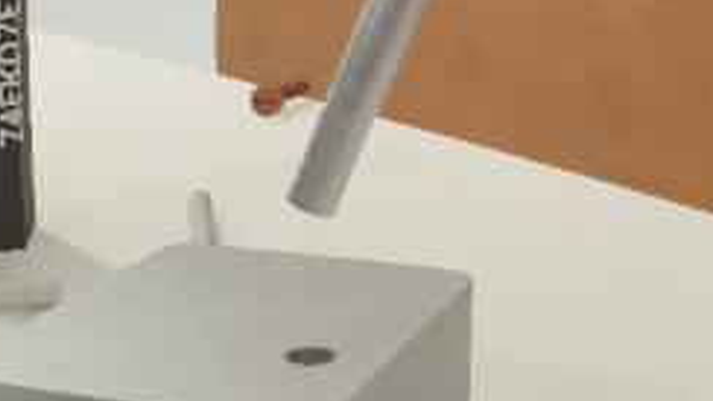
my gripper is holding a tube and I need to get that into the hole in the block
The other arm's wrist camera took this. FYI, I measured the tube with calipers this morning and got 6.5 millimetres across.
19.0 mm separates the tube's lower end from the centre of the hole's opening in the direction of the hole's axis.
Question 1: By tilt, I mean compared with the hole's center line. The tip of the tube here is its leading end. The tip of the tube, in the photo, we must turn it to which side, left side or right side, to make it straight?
right
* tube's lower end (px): (310, 207)
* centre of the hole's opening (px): (310, 356)
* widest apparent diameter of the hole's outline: 53 px
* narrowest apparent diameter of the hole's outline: 18 px
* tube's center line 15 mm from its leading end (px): (355, 96)
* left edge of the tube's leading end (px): (285, 198)
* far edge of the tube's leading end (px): (310, 200)
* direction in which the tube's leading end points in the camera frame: [-0.41, 0.86, 0.31]
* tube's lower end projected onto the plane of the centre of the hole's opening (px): (311, 351)
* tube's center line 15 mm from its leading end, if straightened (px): (310, 87)
